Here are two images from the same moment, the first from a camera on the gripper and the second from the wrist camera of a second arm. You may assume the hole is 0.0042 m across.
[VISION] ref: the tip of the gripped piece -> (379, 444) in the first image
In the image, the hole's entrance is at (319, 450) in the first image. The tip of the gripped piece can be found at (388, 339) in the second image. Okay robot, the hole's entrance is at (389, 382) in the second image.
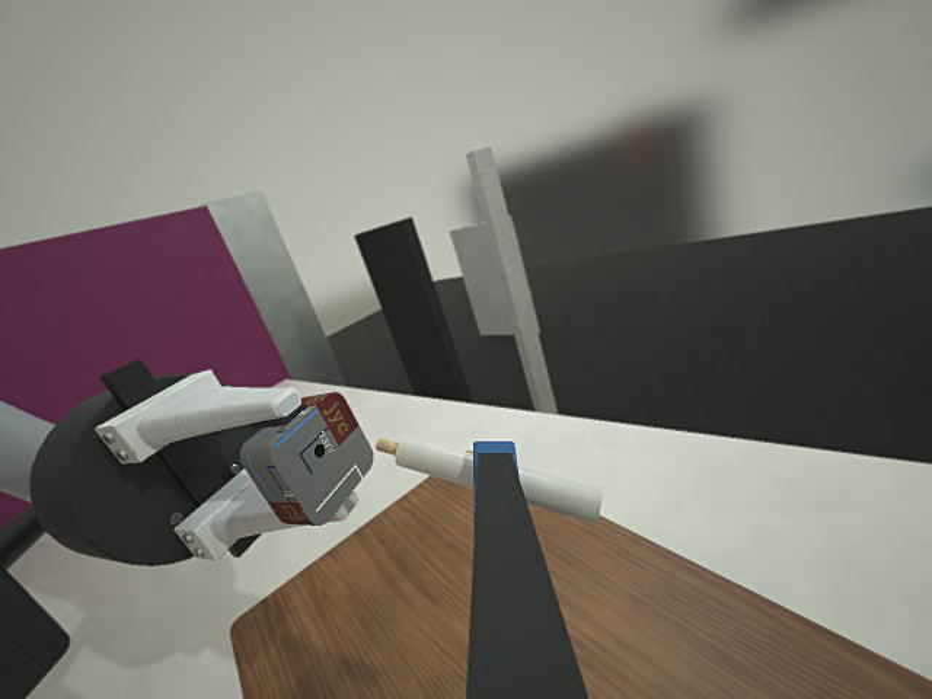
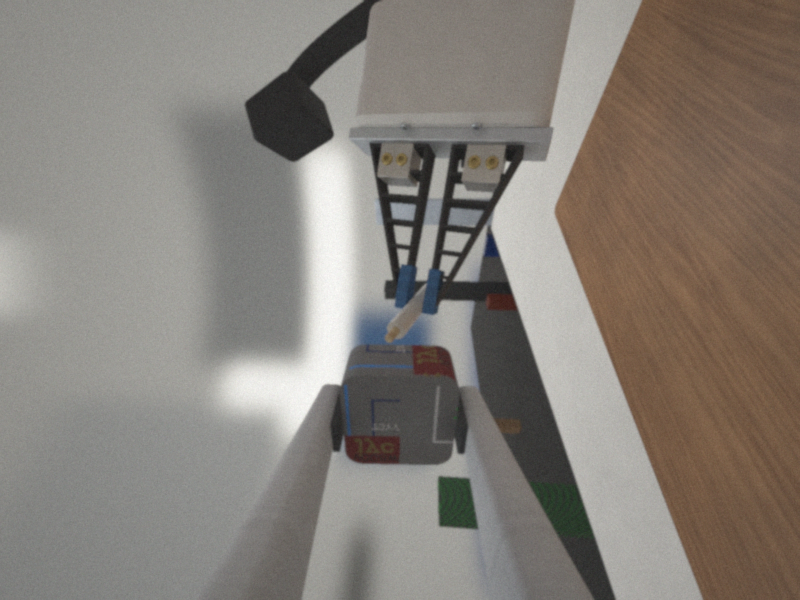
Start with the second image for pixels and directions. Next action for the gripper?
Swing the gripped piece's back end 22° to the left, pivoting on its leading end. Shift the gripped piece 1 mm to the right. Then push it straight in.
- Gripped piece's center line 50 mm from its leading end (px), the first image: (544, 491)
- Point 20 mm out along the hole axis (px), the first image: (363, 448)
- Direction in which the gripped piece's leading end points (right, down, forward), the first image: [-0.93, -0.17, 0.34]
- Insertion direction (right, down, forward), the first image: [-0.85, 0.17, 0.50]
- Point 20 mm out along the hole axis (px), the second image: (391, 349)
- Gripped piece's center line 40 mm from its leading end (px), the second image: (419, 302)
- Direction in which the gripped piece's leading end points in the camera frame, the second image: [-0.38, 0.38, -0.84]
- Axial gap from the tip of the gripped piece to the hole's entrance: 28 mm
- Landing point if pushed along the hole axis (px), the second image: (385, 381)
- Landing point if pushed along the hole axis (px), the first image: (317, 448)
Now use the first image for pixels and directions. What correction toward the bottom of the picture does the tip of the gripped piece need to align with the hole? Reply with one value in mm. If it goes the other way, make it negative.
1
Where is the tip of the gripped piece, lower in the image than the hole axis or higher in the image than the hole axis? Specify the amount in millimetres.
Higher, 1 mm
